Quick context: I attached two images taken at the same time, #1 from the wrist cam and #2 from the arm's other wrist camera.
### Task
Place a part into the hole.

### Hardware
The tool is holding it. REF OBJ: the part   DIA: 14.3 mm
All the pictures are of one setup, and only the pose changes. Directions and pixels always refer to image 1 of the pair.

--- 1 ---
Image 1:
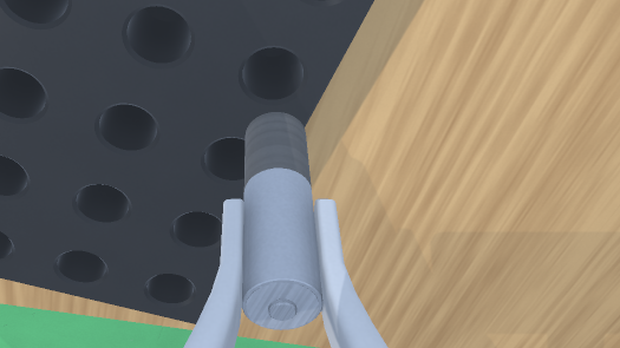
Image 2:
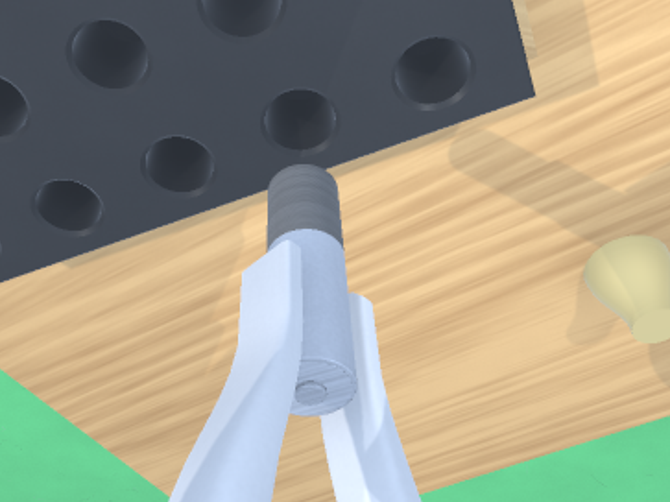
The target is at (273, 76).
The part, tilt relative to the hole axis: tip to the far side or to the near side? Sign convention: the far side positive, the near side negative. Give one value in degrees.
0
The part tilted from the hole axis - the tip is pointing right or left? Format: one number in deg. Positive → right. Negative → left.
0
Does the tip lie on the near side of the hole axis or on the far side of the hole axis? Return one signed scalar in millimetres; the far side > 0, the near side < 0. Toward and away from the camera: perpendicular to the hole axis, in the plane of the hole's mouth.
0
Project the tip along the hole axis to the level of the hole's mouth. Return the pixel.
(273, 76)
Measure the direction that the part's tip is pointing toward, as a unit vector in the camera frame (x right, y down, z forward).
[0.00, -0.63, 0.77]

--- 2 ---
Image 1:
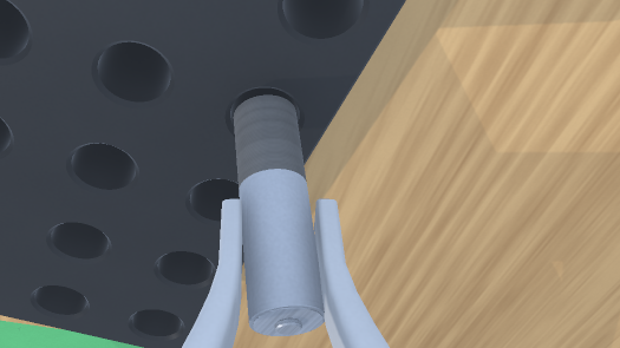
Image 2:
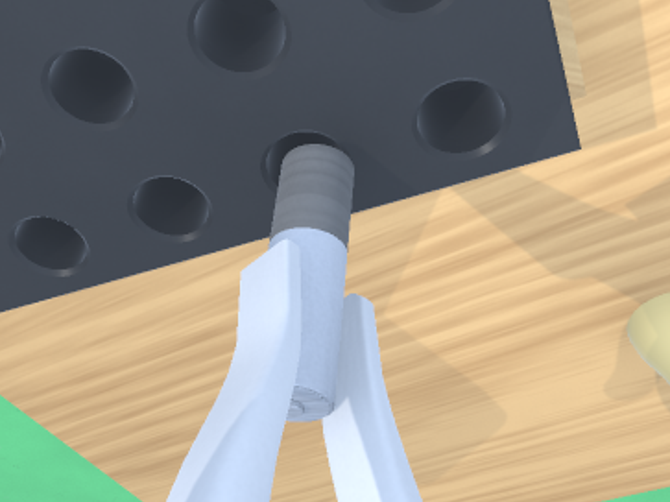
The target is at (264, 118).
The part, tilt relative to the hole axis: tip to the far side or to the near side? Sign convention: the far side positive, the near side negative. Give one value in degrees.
-11
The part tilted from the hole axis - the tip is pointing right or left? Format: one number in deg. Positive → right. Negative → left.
-6
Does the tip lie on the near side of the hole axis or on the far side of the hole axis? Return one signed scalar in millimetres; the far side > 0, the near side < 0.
-3
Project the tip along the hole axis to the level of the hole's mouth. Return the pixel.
(264, 107)
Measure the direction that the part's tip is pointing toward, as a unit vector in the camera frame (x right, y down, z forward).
[-0.08, -0.80, 0.59]

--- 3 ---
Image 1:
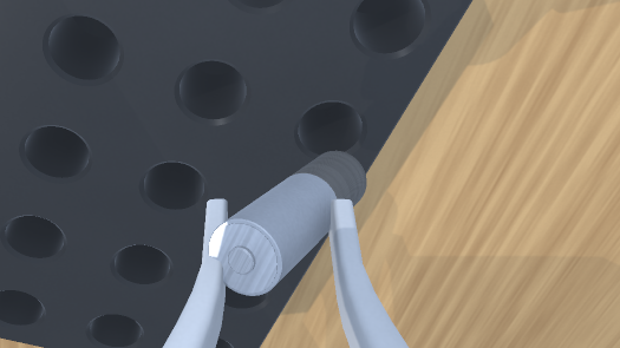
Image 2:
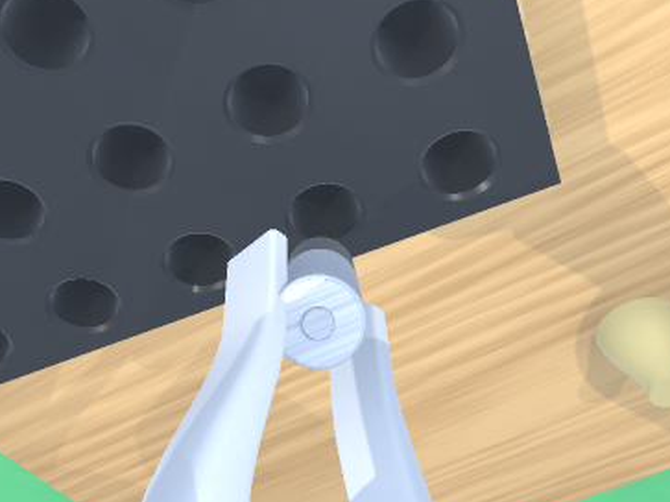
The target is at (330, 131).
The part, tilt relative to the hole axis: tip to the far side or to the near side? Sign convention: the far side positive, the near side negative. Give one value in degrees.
26
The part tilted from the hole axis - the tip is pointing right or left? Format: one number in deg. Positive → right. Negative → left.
22
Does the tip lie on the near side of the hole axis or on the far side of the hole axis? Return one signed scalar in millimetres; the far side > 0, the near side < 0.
4
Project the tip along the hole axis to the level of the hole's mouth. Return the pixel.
(331, 144)
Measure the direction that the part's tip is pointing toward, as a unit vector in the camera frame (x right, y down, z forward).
[0.44, -0.25, 0.86]

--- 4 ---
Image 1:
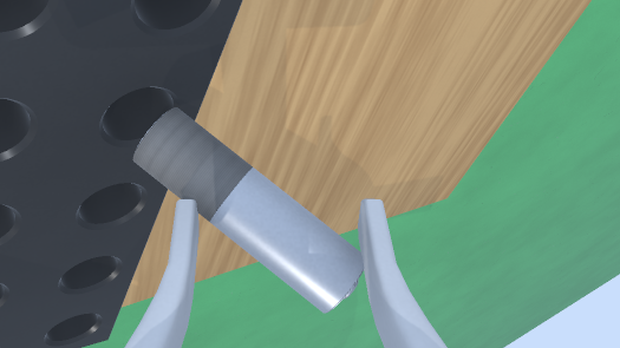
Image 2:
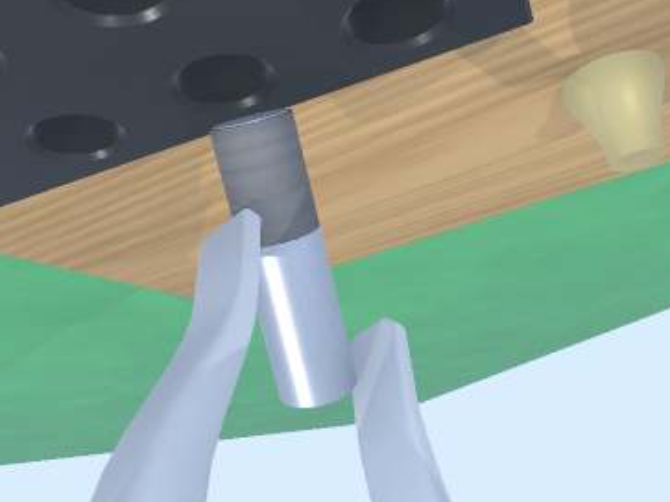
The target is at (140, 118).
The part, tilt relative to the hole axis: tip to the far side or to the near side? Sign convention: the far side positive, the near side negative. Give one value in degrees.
-24
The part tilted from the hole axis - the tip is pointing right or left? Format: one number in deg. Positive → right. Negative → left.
-24
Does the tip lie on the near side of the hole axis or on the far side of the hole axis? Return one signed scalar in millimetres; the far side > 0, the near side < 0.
-5
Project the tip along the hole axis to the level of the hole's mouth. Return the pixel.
(139, 103)
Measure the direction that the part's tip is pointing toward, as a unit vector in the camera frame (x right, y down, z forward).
[-0.78, -0.62, 0.05]

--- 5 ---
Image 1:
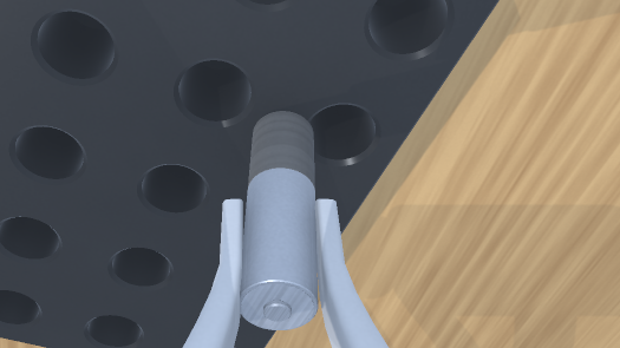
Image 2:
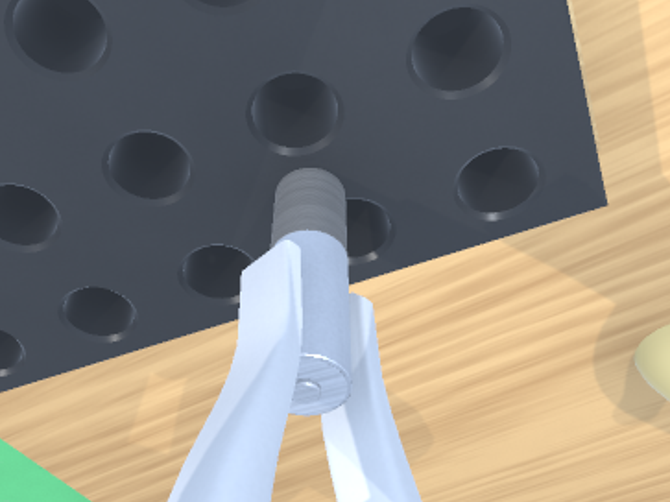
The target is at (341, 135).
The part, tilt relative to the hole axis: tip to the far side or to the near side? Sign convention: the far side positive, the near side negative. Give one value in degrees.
-1
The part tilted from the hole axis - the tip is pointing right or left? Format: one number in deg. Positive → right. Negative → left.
3
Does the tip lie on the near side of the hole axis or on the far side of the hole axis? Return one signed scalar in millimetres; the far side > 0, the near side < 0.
-3
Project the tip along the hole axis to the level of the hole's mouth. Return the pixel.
(283, 133)
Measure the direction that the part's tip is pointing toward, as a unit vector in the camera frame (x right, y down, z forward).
[0.05, -0.64, 0.76]

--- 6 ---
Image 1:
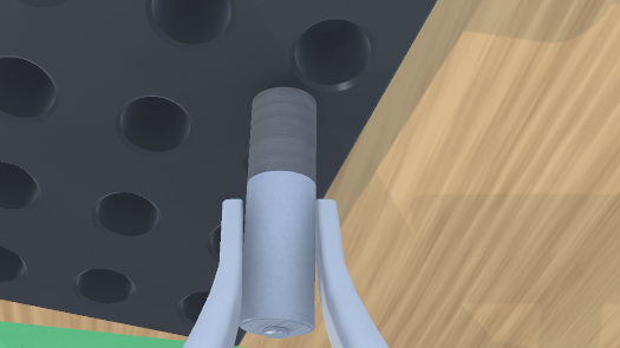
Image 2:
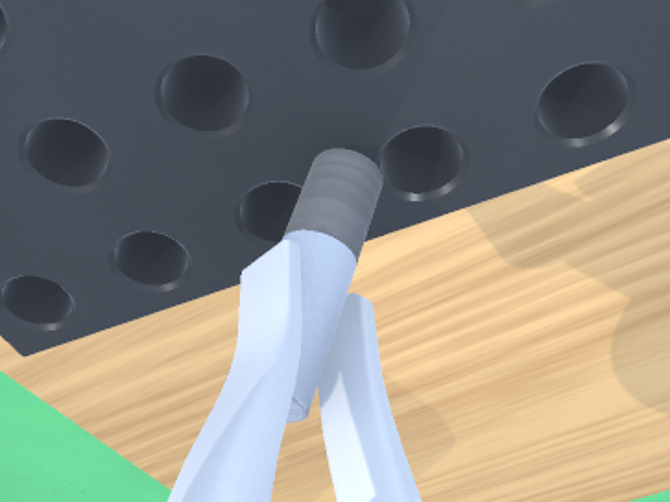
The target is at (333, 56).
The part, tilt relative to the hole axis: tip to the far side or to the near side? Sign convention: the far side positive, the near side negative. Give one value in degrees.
-21
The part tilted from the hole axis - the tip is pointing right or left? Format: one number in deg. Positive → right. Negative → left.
6
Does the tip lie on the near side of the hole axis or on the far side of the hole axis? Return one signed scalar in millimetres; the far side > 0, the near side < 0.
9
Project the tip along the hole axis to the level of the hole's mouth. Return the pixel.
(284, 97)
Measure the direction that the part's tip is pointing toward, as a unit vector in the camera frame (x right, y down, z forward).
[0.05, -0.89, 0.46]
